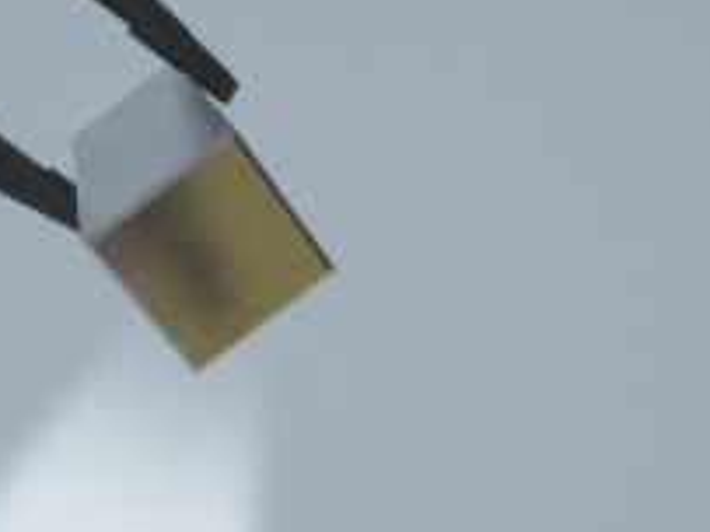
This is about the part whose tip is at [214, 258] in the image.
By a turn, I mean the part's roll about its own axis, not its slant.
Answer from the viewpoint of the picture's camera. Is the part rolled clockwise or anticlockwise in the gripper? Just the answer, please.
clockwise
